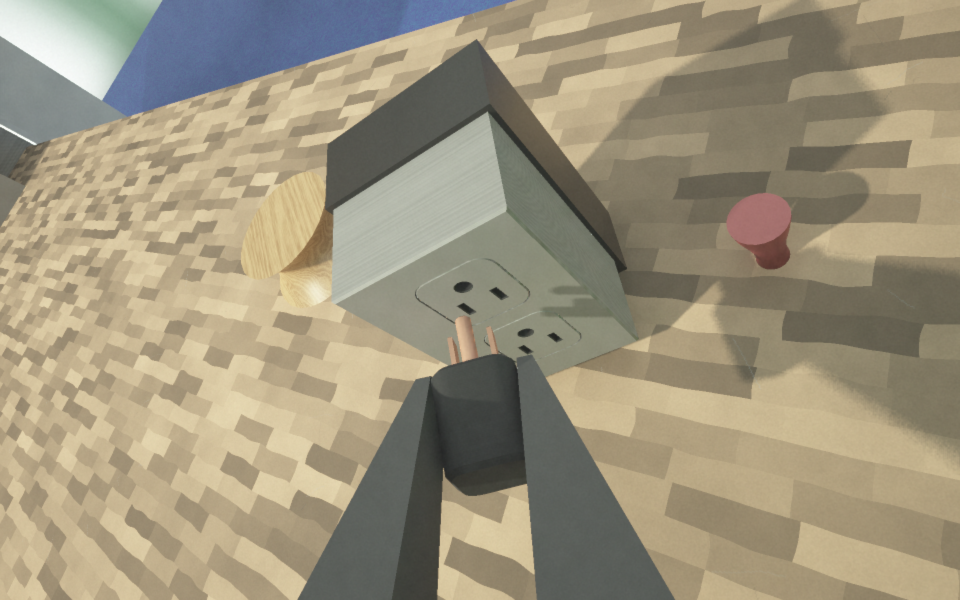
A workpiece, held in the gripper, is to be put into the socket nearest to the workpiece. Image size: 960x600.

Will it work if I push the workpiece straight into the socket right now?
No. Tilt the workpiece's tail end 3° left, pivoting on its tip. Turn it 21° counterclockwise, as seen from its tail end. Move the workpiece 3.5 mm right and 1.3 mm to the near side. Then push it straight in.

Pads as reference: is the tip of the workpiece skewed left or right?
left
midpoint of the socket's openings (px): (473, 295)
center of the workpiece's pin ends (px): (467, 328)
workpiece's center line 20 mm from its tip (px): (478, 386)
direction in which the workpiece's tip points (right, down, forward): [-0.18, -0.81, 0.55]
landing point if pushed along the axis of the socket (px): (463, 298)
